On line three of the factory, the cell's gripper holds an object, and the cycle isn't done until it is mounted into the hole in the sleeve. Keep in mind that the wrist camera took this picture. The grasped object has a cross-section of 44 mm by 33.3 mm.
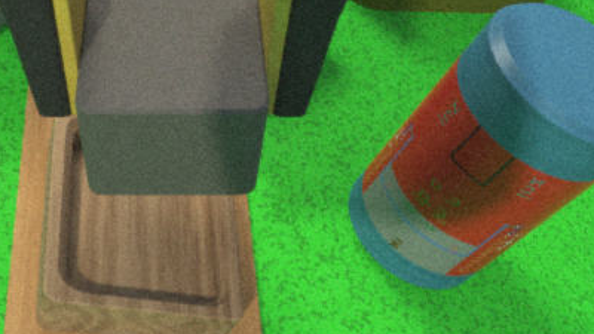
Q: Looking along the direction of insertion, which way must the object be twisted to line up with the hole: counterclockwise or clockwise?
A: counterclockwise
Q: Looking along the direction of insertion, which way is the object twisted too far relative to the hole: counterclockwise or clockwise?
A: clockwise
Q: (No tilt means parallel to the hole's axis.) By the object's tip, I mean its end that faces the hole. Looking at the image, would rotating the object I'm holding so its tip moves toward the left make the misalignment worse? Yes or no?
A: No
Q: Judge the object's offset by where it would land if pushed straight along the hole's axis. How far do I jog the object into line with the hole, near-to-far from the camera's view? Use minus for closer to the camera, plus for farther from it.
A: -6.7 mm
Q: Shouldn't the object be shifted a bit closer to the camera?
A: Yes
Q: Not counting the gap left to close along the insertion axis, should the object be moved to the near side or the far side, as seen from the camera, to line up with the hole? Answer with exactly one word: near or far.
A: near
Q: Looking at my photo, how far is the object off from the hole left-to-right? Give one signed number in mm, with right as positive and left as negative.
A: -2.6 mm
